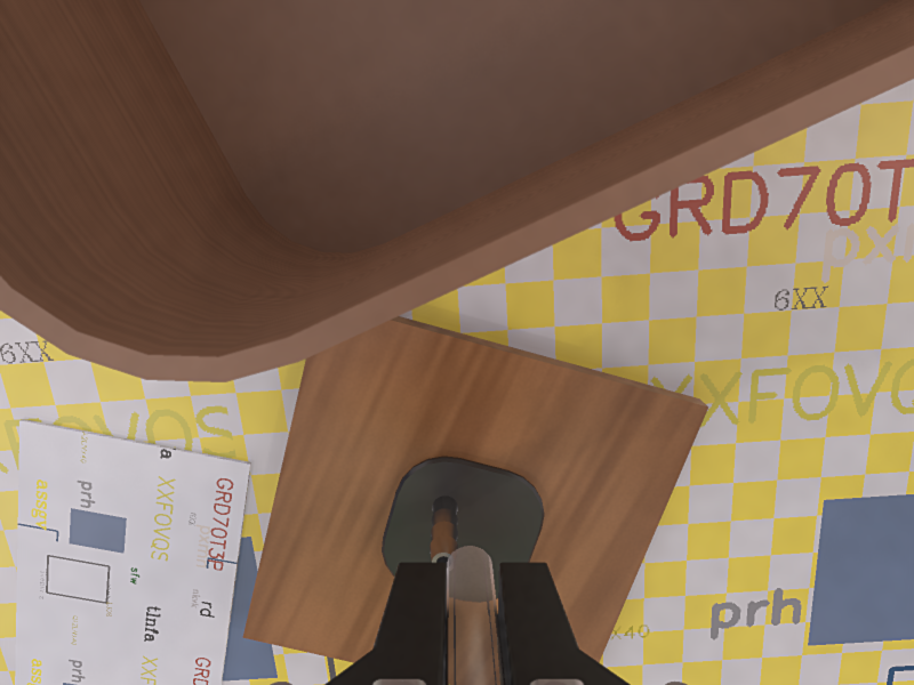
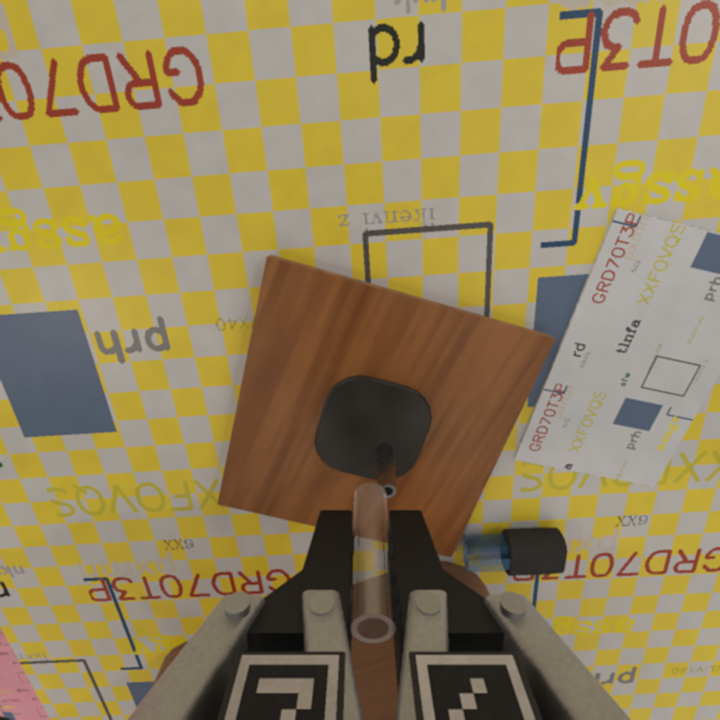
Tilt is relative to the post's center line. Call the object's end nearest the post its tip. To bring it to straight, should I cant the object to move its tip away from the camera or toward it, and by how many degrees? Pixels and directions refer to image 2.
Tip away from the camera, 3°
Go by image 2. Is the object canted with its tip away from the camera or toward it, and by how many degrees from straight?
Tip toward the camera, 3°
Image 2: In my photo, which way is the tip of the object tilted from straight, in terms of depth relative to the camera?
Toward the camera
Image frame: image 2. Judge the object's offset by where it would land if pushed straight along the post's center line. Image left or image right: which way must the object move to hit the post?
Image right
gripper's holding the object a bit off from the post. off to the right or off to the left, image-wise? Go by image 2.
to the left
